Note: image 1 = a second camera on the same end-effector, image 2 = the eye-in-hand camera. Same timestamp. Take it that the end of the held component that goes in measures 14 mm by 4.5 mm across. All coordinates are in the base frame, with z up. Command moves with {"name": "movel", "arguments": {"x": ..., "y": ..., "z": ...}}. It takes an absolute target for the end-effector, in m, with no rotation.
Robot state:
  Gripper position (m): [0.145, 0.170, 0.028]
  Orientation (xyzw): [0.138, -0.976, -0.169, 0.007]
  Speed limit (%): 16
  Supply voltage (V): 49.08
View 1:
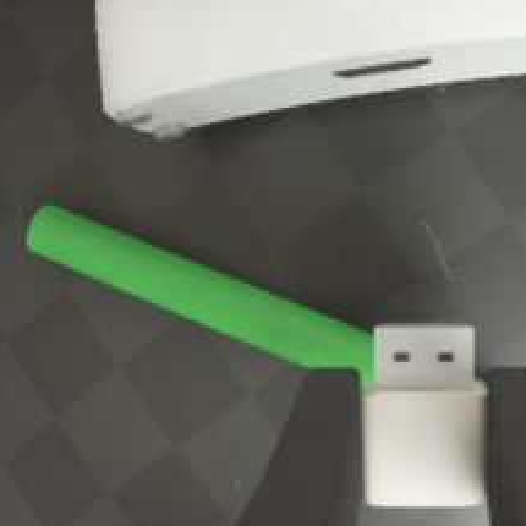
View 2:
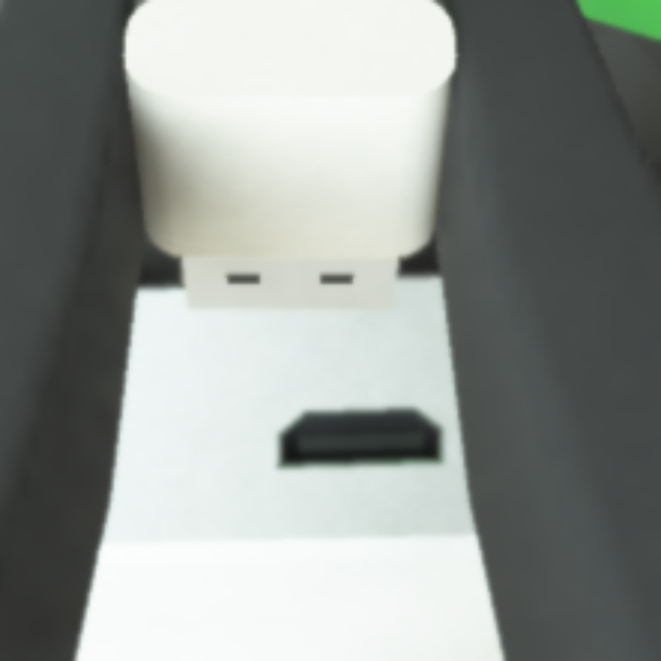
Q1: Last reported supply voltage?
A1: 49.08 V
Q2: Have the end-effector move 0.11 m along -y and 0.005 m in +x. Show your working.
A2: Now at [0.145, 0.170, 0.028]
Move by [0.005, -0.110, 0.000]
x: 0.145 + 0.005 = 0.150
y: 0.170 - 0.110 = 0.060
z: 0.028 + 0.000 = 0.028
Answer: {"name": "movel", "arguments": {"x": 0.150, "y": 0.060, "z": 0.028}}
